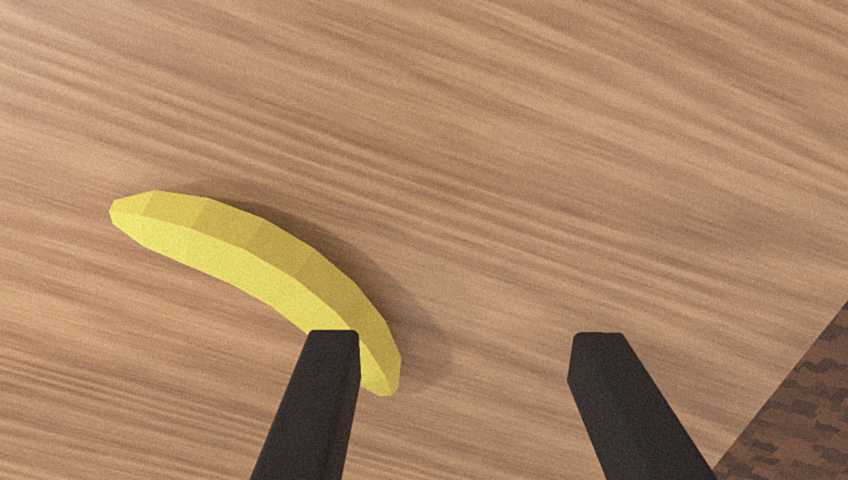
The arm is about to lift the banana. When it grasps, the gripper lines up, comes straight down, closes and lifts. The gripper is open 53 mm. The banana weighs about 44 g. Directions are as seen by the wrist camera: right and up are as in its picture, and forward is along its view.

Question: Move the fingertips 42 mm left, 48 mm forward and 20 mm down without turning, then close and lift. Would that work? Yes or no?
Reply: No

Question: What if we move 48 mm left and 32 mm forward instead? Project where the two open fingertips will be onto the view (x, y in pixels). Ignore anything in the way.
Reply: (224, 332) and (389, 334)

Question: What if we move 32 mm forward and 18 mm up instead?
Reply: (373, 276) and (539, 277)

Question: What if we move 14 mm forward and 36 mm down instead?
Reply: (367, 473) and (554, 475)

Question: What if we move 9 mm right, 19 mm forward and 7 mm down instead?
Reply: (400, 367) and (581, 369)

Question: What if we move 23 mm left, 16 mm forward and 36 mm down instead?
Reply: (286, 470) and (471, 472)
